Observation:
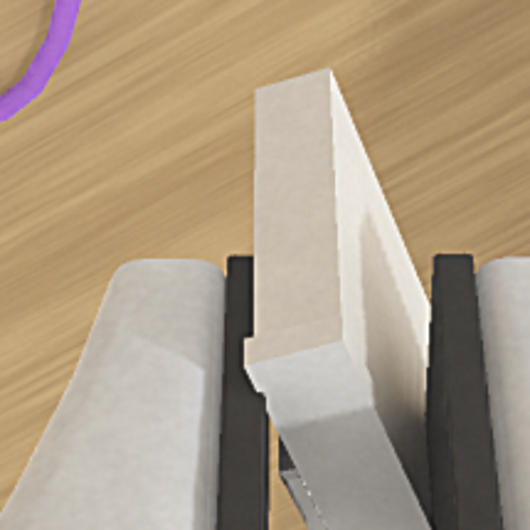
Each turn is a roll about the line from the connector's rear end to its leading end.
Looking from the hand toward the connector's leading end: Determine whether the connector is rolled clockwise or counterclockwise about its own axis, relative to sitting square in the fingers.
Counterclockwise
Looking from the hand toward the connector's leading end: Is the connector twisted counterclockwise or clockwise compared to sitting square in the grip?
Counterclockwise
